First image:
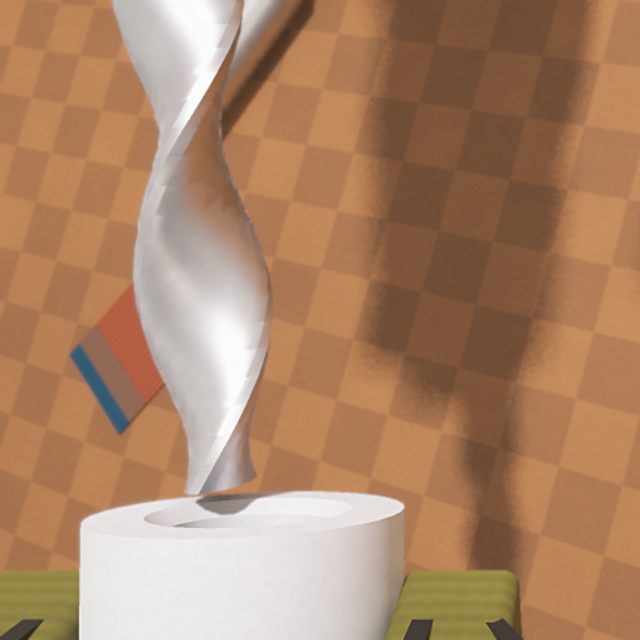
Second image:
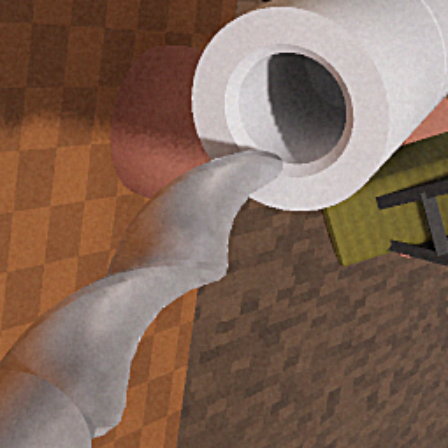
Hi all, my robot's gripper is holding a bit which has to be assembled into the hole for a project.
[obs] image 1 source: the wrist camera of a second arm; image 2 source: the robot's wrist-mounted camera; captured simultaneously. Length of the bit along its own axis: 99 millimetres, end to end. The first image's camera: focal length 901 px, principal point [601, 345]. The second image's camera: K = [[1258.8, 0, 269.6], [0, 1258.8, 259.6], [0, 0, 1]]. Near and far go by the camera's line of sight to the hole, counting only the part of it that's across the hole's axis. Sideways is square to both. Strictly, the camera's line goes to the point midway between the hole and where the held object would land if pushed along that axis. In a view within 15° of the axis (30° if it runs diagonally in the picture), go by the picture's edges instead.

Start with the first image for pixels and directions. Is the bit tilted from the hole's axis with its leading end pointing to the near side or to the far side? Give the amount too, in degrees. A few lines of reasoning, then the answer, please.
If it were straight, the bit would be seen about 83° from end-on
It's seen about 83° from end-on
Its tail end leans 83 - 83 = 0°
=> 0°
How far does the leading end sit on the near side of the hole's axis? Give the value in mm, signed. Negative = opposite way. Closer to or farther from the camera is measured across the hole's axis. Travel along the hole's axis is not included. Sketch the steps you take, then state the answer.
The first image: leading end at [222, 483], hole at [252, 511]
The second image: leading end at [240, 173], hole at [287, 112]
Let g be the gap along the axis, d the offset away from the first image's camera, and s the offset to the right in the first image
s ≈ -2.4 mm
In the first image it looks 2.7 mm out along the axis: 0.99 g + 0.14 d = 2.7
In the second image it looks 8.8 mm out along the axis: 0.44 g + 0.9 d - 0.01 s = 8.8
Solving: g = 1.4 mm, d = 9.0 mm
=> -9.0
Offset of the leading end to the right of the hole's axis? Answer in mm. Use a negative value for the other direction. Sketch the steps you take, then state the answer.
Leading end at [222, 483], hole at [252, 511]
Gap along the axis ≈ 1.4 mm
Pushed straight in, it lands at [222, 498]
Its miss has a component of 30.2 px left
Scale that way ≈ 12.56 px/mm
Offset = 30.2 / 12.56 = 2.4 mm
=> -2.4
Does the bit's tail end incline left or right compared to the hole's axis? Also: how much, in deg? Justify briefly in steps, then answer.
Leading end at [222, 483]
30 mm back along its center line: [192, 150]
If it were straight, that would be at [226, 152]
The difference has a component of 33.8 px left
At about 12.11 px/mm, that's 33.8 / 12.11 = 2.8 mm
Its tail end leans asin(2.8 / 30) = 5° that way, so its leading end points right
=> 5° left
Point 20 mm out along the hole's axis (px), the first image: [254, 267]
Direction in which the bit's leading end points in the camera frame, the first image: [0.08, 1.00, 0.02]
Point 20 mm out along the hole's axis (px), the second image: [219, 164]
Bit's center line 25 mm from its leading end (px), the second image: [163, 265]
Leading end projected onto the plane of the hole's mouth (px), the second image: [244, 169]
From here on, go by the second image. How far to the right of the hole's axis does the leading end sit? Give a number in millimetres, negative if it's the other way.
-5.4
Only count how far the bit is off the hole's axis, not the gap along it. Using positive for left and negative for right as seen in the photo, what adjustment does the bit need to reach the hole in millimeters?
-5.4 mm
